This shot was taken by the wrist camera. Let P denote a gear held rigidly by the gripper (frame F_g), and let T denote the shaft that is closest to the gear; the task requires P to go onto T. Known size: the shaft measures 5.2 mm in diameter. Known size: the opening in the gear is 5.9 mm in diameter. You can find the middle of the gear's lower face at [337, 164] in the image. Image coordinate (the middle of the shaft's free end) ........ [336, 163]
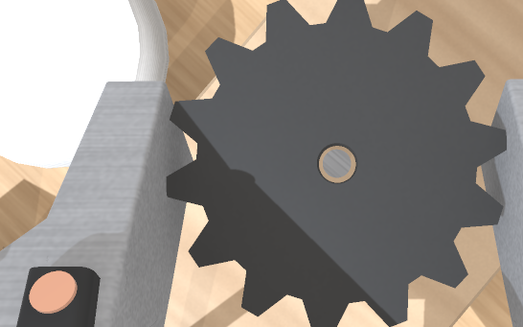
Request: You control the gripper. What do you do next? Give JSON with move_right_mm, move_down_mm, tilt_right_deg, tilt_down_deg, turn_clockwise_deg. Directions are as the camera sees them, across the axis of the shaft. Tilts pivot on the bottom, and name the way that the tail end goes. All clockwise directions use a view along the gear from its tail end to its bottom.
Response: {"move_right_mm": -0.1, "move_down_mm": -0.3, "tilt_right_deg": 0, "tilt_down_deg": 0, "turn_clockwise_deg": 0}

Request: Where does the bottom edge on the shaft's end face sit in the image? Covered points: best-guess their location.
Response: [336, 177]

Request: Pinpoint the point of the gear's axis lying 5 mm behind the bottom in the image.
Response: [337, 163]

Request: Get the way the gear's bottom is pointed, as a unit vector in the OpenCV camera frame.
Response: [-0.02, 0.00, 1.00]

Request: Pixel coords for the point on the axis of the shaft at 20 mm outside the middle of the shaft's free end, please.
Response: [336, 161]

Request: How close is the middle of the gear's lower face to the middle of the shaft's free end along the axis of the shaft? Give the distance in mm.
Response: Hard to tell from nearly end-on: roughly 3 to 14 mm. A look from the side would settle it.

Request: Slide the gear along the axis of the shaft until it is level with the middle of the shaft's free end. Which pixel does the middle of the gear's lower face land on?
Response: [337, 165]

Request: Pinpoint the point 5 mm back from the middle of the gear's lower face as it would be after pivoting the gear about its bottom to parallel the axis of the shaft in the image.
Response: [337, 163]
